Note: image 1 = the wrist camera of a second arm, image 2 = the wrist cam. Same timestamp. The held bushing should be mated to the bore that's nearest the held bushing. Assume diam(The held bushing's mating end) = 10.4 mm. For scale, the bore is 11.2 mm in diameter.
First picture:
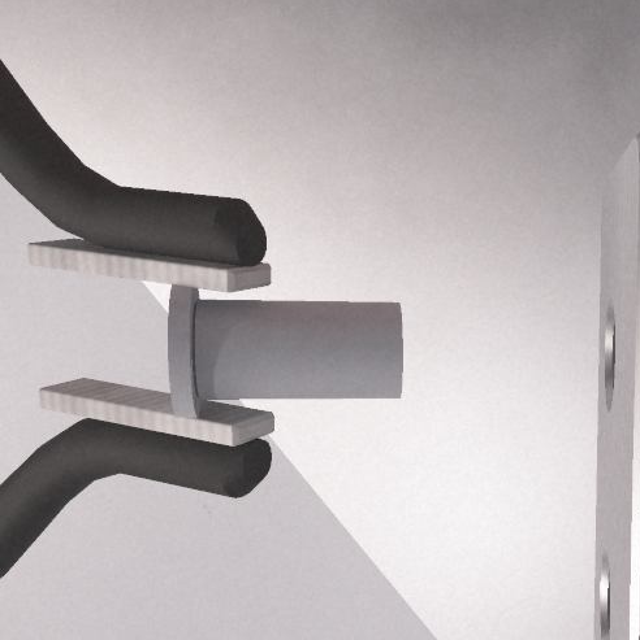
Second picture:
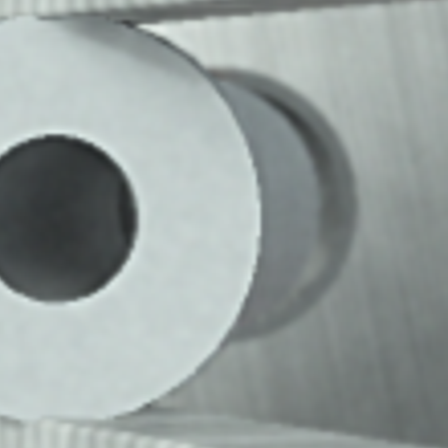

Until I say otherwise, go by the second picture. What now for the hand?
Swing the held bushing's rear end 9.0° right, pivoting on its tip. Then guide it straight in.
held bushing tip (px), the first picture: (399, 350)
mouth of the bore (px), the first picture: (609, 355)
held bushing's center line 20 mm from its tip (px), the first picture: (203, 349)
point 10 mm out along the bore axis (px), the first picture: (518, 353)
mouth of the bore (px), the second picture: (215, 205)
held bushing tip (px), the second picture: (189, 207)
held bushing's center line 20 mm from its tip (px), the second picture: (73, 217)
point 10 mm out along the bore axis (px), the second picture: (207, 204)
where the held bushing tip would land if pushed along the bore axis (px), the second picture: (211, 208)
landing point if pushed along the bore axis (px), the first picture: (609, 354)
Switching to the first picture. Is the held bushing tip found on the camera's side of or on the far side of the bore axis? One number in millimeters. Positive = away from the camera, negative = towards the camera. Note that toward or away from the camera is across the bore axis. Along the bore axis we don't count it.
-0.2
